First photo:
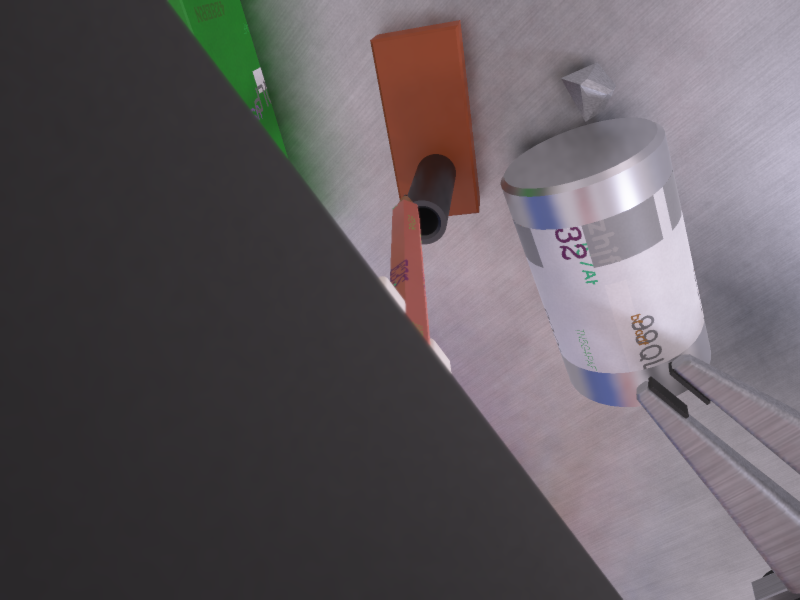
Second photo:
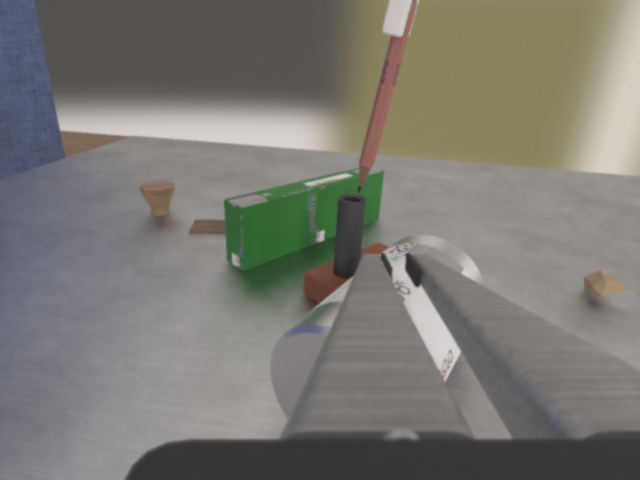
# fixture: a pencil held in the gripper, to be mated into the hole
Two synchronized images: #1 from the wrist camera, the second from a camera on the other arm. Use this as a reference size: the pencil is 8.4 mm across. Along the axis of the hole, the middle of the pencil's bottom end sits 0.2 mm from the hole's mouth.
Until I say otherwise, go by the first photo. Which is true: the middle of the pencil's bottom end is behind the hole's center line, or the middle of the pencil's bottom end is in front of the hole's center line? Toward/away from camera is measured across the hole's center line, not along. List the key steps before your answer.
The first photo: leading end at (405, 195), hole at (422, 222)
The second photo: leading end at (358, 192), hole at (352, 198)
Let g be the gap along the axis, d the offset away from the first photo's camera, and s the offset to the right in the first photo
s ≈ -8.1 mm
In the first photo it looks -7.0 mm out along the axis: 0.43 g + 0.9 d + 0.04 s = -7.0
In the second photo it looks 3.5 mm out along the axis: 0.95 g - 0.13 d - 0.29 s = 3.5
Solving: g = 0.2 mm, d = -7.5 mm
So: In front

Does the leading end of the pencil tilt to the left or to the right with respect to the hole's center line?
Left

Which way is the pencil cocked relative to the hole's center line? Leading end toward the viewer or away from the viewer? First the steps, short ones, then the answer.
If it were straight, the pencil would be seen about 23° from end-on
It's seen about 17° from end-on
Its back end leans 23 - 17 = 6° toward the viewer, so its leading end points away from the viewer
So: Away

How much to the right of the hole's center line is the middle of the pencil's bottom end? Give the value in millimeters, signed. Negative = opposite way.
-8.1
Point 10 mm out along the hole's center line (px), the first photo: (419, 236)
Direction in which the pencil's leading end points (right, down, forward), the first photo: [0.00, -0.46, 0.89]
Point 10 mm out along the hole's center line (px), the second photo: (353, 181)
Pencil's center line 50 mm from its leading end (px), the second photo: (381, 106)
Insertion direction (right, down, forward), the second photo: [-0.05, 0.91, 0.41]
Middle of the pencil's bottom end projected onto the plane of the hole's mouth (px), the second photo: (358, 193)
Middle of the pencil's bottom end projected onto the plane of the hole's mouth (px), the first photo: (405, 195)

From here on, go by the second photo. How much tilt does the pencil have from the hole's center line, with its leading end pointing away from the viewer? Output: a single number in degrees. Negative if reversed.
+3

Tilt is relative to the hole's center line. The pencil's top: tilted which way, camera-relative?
Toward the camera.

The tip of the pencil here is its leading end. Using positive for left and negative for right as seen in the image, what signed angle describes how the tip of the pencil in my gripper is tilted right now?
9°

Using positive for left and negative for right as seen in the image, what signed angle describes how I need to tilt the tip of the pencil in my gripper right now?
-9°
